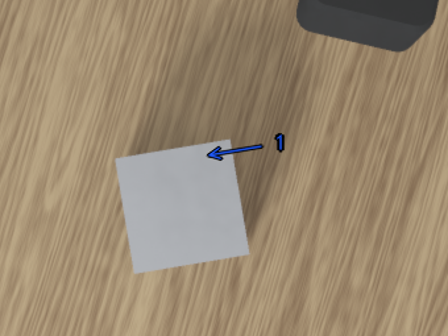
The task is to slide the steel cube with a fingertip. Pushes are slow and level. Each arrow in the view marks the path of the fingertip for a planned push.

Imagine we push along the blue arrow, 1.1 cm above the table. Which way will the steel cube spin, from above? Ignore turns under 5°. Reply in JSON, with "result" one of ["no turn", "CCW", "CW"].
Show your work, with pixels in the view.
The push goes from [261, 146] to [209, 155].
In the view, it goes mostly left.
The center of mass is at [182, 208].
The push's line passes above the center of mass.
Pushing left, above the center of mass, turns it counterclockwise.
Answer: {"result": "CCW"}
